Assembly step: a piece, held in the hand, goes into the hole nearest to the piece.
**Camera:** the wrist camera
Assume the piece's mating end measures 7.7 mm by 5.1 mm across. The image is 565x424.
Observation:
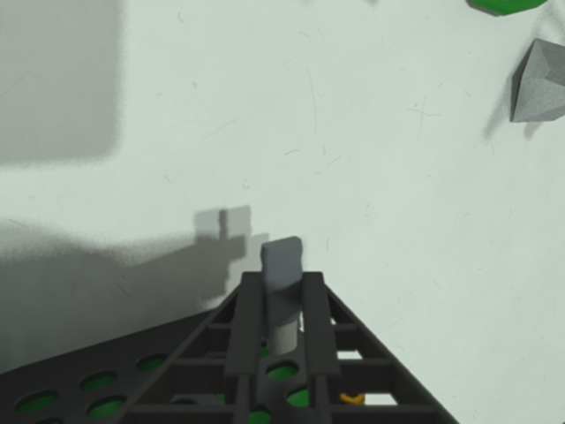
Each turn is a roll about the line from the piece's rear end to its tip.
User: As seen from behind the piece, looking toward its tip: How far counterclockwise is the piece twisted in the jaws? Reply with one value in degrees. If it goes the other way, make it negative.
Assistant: +30.9
